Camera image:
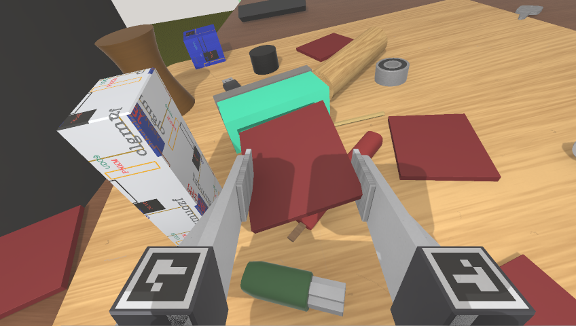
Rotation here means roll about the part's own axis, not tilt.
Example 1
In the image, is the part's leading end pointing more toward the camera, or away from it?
away

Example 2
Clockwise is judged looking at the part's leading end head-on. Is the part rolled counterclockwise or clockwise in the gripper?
clockwise

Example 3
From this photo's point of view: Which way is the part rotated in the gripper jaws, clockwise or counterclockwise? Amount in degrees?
counterclockwise, 18°
